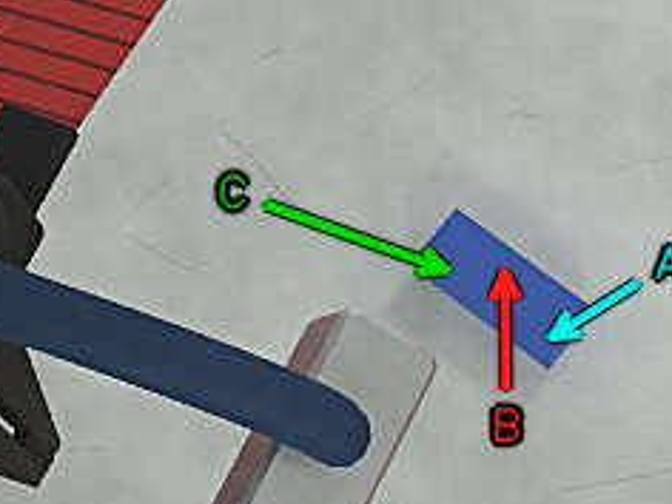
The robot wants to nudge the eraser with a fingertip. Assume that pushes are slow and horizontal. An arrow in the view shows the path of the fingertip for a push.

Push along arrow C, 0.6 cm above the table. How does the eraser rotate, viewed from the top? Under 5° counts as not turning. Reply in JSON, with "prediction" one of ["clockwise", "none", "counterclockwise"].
{"prediction": "none"}
